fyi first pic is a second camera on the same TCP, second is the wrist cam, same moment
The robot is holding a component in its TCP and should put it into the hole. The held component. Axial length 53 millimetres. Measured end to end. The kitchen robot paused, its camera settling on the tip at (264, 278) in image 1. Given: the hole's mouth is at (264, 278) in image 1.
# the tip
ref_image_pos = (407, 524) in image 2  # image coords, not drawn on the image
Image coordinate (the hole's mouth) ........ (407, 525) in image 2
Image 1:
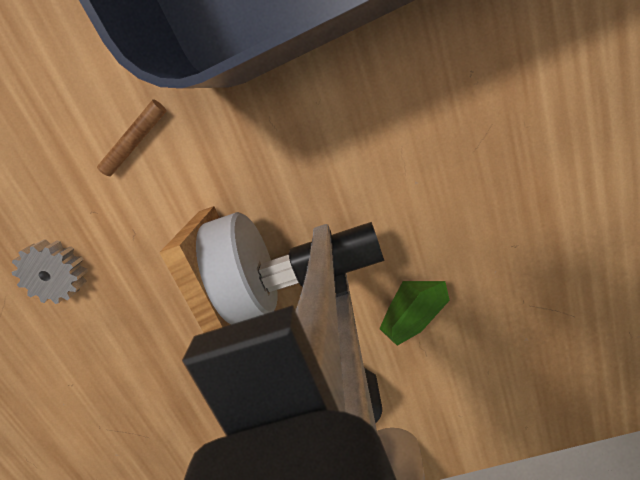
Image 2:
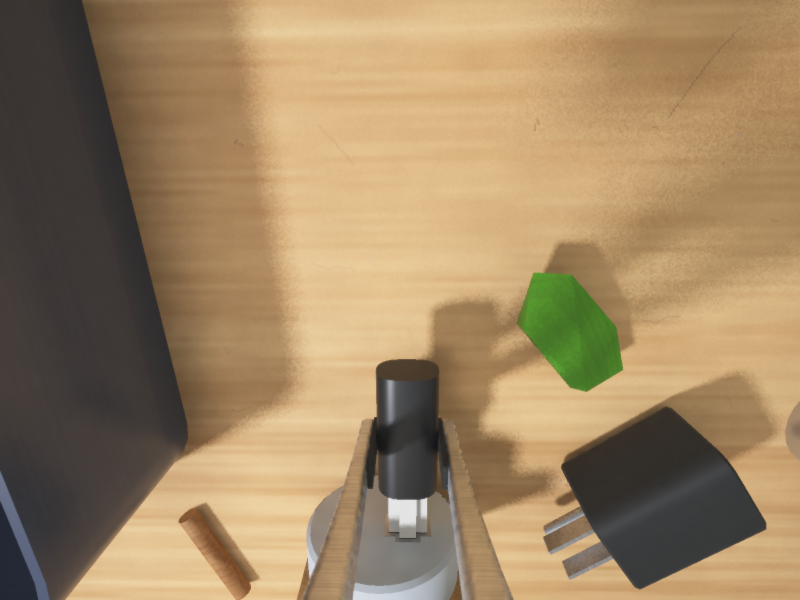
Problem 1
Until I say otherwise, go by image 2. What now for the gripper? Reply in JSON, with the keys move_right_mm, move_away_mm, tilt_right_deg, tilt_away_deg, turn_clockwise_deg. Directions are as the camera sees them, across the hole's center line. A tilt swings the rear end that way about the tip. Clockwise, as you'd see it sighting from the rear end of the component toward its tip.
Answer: {"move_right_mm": 0.0, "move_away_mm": 0.0, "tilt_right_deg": 0, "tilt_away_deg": 0, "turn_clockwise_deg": 0}
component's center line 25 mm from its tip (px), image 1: (316, 261)
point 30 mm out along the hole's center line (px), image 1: (327, 257)
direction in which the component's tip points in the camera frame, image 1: [-0.94, 0.31, 0.13]
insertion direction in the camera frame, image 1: [-0.94, 0.31, 0.12]
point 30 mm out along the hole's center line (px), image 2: (407, 442)
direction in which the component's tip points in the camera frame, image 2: [0.01, 0.95, 0.30]
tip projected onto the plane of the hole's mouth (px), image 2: (407, 525)
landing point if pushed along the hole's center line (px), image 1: (264, 278)
